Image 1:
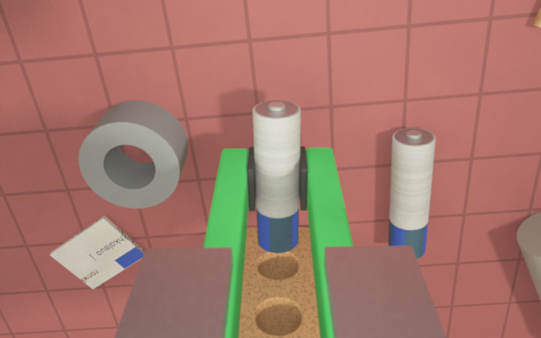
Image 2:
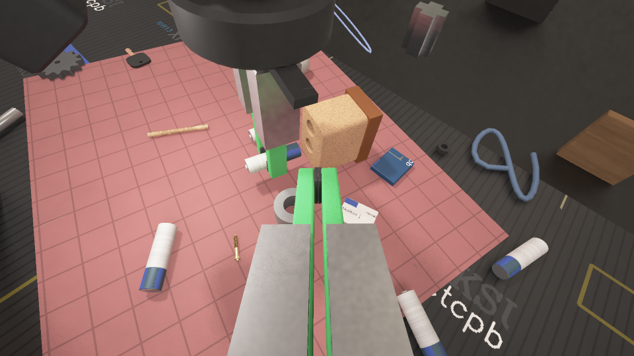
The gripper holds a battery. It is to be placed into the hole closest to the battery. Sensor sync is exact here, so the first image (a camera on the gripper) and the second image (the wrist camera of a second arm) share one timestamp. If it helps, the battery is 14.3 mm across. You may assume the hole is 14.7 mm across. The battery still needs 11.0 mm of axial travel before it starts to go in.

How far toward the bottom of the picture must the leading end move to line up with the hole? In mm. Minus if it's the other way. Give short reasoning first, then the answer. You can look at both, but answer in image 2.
Leading end at (298, 149), hole at (308, 145)
Gap along the axis ≈ 11.0 mm
Pushed straight in, it lands at (308, 145)
Its miss has a component of 0.1 px toward the top of the picture
Scale that way ≈ 1.06 px/mm
Offset = 0.1 / 1.06 = 0.1 mm
So: +0.1
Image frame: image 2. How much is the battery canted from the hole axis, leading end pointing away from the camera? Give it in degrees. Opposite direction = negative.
0
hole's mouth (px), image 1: (277, 264)
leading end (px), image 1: (278, 240)
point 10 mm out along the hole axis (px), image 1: (277, 242)
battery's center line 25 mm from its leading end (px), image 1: (277, 179)
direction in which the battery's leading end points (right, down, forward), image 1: [0.01, 0.86, 0.50]
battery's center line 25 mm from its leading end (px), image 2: (273, 157)
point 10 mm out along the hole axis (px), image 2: (299, 149)
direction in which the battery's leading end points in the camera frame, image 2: [0.89, -0.35, 0.29]
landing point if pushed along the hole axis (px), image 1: (278, 264)
